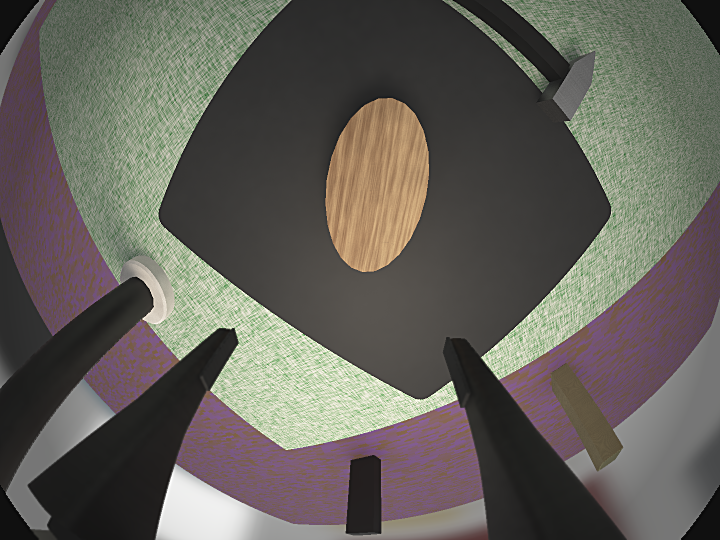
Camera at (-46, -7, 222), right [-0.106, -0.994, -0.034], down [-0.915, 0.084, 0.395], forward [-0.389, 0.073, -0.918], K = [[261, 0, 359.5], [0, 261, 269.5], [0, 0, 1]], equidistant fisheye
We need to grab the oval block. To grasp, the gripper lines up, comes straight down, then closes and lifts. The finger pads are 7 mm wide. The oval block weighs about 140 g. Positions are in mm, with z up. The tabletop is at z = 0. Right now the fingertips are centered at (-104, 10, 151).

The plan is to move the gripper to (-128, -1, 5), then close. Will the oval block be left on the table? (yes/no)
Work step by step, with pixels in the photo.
Open fingertips: (328, 257) and (413, 259)
Their height above the table: 5 mm
Way in: clear.
The fingers overlap it by 24 mm from their tips.
They meet a corner or a slope.
That's too steep for friction to hold.
Answer: yes

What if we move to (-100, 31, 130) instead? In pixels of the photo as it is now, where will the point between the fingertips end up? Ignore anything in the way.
(294, 306)

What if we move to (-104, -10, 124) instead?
(388, 300)
